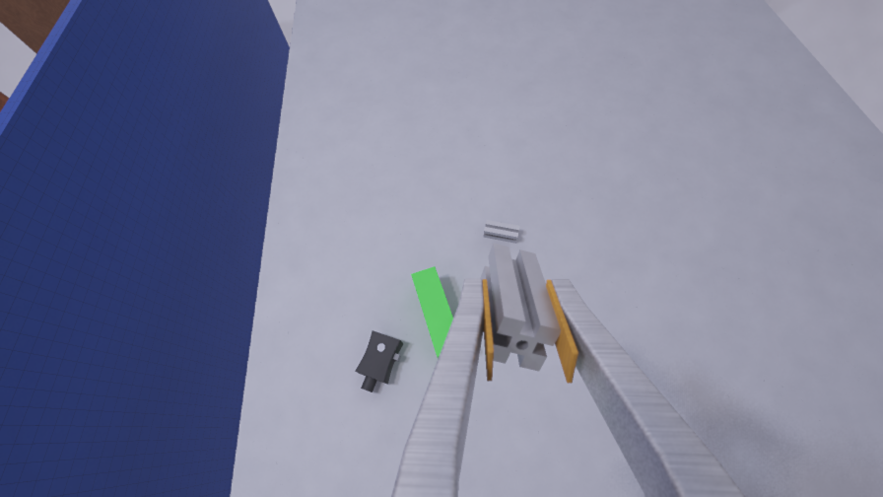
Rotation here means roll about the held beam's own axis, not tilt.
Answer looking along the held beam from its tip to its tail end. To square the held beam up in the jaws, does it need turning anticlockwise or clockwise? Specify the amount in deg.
16° clockwise
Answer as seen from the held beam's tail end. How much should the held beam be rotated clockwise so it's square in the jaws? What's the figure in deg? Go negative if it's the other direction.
-16
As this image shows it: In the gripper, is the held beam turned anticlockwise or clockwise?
clockwise
